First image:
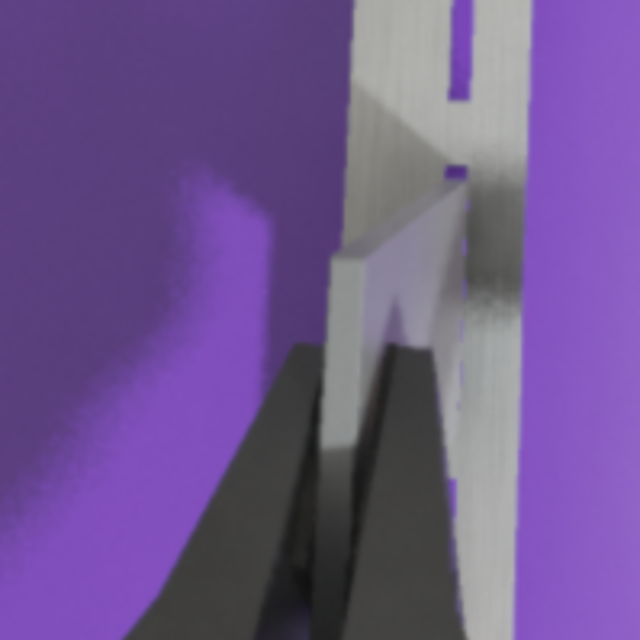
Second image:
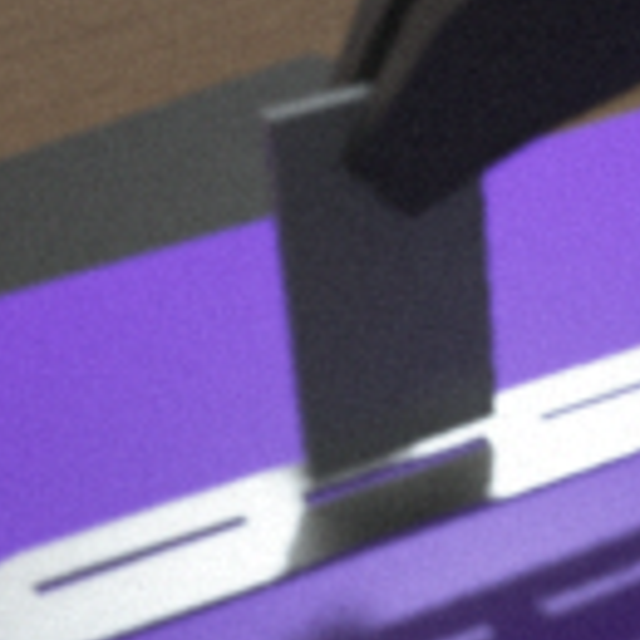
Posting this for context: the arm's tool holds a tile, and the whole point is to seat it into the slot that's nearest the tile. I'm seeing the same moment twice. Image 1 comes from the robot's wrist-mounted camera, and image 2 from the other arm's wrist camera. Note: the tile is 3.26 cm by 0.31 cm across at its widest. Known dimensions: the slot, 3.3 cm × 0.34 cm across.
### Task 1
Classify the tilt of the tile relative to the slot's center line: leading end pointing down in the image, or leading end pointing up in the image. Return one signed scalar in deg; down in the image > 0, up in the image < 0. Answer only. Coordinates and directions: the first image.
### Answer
2
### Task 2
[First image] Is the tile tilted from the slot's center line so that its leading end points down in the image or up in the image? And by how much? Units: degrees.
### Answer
Down, 2°
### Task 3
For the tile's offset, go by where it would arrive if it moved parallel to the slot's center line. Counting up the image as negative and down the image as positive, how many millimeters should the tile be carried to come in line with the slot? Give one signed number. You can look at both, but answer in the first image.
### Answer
-1.3 mm
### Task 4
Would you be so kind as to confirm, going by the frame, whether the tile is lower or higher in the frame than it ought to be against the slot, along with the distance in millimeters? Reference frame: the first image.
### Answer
Lower, 1.3 mm
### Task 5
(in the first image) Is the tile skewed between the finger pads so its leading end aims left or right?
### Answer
Right
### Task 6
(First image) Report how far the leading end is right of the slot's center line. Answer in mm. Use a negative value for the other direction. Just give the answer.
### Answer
0.4
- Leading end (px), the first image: (452, 301)
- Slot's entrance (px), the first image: (452, 285)
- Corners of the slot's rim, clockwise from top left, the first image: (444, 164), (468, 165), (459, 409), (435, 409)
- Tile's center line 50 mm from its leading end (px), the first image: (366, 420)
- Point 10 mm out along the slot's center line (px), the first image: (442, 303)
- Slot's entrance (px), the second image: (398, 467)
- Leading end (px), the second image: (403, 447)
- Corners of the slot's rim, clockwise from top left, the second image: (297, 494), (484, 431), (495, 440), (307, 505)
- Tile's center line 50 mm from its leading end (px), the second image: (377, 156)
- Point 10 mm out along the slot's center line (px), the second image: (394, 412)
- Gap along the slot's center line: 3.0 mm
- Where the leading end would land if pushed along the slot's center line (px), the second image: (405, 463)
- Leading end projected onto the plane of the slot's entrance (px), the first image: (454, 295)
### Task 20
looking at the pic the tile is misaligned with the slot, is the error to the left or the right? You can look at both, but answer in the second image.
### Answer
to the right
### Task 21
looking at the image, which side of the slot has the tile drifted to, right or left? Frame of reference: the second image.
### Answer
right
